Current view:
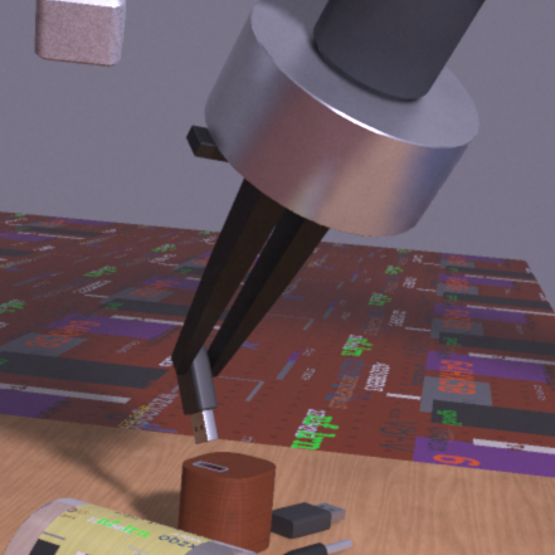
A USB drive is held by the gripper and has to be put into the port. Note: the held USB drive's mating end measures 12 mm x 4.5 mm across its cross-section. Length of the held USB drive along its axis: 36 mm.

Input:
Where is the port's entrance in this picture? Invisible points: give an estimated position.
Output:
[210, 466]
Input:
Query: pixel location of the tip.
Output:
[206, 441]
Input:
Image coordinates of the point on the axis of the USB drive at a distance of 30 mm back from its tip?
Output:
[192, 366]
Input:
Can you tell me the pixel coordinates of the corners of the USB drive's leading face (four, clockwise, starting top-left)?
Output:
[195, 444], [208, 441], [218, 439], [205, 442]
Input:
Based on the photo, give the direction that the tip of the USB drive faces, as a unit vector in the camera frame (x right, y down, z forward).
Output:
[0.19, 0.97, -0.13]
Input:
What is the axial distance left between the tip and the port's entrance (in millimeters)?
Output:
10.8 mm
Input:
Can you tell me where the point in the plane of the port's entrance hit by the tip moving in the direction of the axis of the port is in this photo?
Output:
[204, 468]
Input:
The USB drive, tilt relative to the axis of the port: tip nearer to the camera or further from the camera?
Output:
nearer
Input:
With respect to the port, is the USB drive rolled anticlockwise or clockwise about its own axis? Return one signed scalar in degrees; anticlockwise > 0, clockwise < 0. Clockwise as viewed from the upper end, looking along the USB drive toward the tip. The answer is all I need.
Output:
-28.1
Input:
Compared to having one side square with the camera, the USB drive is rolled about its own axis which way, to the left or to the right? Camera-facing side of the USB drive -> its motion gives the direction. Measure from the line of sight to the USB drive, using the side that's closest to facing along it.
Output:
right
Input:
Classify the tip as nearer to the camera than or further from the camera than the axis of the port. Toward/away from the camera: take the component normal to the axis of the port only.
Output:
nearer
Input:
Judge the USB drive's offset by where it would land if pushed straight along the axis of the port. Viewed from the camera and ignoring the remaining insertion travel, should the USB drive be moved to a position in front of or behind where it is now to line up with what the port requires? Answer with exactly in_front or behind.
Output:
behind
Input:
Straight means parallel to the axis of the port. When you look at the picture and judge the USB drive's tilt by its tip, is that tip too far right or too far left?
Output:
The tip is too far right.
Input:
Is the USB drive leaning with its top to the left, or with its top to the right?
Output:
Top to the left
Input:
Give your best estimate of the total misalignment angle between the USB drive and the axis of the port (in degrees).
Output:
22.2°
